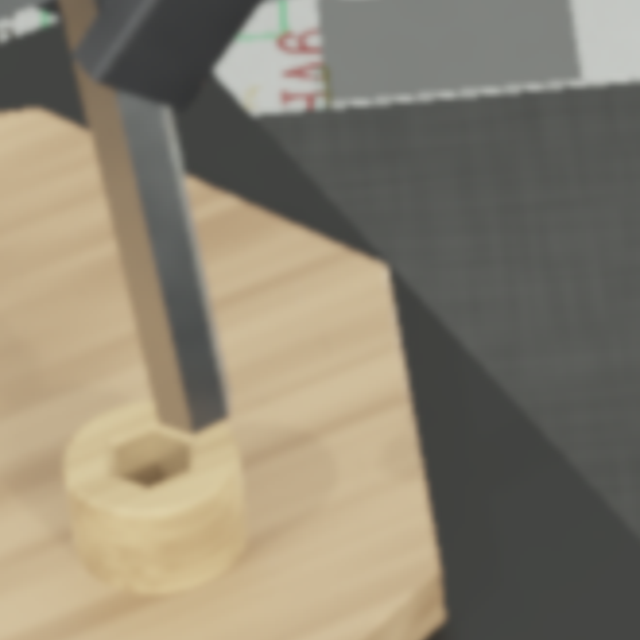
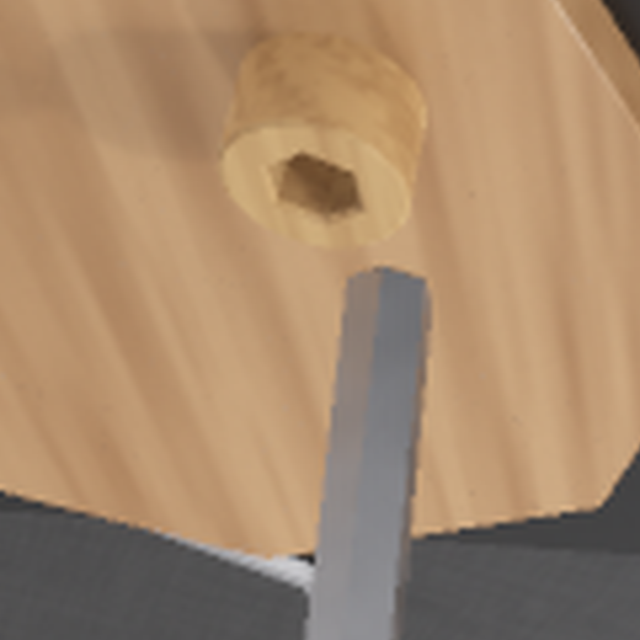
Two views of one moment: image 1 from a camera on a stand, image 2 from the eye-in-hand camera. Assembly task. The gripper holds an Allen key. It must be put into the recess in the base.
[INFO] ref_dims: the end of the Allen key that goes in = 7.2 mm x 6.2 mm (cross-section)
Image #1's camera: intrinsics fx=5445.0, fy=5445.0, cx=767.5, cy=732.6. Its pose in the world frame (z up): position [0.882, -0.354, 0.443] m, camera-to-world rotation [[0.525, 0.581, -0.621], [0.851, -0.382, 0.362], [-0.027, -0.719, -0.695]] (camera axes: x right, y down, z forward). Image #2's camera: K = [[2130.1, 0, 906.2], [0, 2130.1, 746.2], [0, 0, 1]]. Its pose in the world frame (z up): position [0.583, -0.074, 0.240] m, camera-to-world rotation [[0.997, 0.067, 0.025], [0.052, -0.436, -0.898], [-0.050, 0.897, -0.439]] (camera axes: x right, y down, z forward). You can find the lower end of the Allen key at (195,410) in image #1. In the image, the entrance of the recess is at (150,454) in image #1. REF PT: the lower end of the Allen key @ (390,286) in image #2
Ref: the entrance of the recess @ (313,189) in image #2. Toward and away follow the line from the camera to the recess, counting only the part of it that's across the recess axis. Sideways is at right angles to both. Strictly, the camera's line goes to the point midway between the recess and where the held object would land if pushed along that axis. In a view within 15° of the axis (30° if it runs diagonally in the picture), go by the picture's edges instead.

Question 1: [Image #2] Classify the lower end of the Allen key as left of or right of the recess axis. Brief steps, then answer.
Tip at (390,286), recess at (313,189)
Gap along the axis ≈ 10.4 mm
Pushed straight in, it lands at (410,185)
Its miss has a component of 94.0 px right
Scale that way ≈ 12.64 px/mm
Offset = 94.0 / 12.64 = 7.4 mm
=> right
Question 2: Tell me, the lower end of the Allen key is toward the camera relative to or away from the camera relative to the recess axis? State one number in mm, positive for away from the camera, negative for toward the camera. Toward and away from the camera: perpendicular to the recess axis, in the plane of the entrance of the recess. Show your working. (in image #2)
Image #2: tip at (390,286), recess at (313,189)
Image #1: tip at (195,410), recess at (150,454)
Let g be the gap along the axis, d the offset away from image #2's camera, and s the offset to the right in image #2
s ≈ 7.4 mm
In image #2 it looks 5.7 mm out along the axis: 0.79 g + 0.62 d - 0.02 s = 5.7
In image #1 it looks 4.4 mm across the axis (right is positive): -1.0 d + 0.08 s = 4.4
Solving: g = 10.4 mm, d = -3.8 mm
=> -3.8
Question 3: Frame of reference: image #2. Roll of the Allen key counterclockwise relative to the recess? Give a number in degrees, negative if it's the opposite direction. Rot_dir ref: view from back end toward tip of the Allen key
0
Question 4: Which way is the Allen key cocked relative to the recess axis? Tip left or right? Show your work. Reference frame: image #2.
Tip at (390,286)
20 mm back along its center line: (367,509)
If it were straight, that would be at (349,497)
The difference has a component of 20.3 px right
At about 13.53 px/mm, that's 20.3 / 13.53 = 1.5 mm
Its back end leans asin(1.5 / 20) = 4° that way, so its tip points left
=> left
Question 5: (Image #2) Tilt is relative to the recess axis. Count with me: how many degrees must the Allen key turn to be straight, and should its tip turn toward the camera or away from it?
4 degrees, away from the camera.
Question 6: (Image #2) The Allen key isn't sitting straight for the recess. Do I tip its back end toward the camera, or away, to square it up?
Toward
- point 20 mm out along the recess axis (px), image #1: (126,281)
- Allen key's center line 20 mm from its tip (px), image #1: (158,245)
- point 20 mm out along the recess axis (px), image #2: (270,387)
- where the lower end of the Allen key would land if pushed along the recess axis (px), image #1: (207,499)
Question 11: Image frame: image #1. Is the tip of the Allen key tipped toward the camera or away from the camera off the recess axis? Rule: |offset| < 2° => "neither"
away
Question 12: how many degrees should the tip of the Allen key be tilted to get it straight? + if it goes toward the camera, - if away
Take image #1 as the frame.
+5°
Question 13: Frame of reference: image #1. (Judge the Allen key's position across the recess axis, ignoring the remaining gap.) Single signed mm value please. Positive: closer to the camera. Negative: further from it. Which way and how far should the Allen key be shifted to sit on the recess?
-7.1
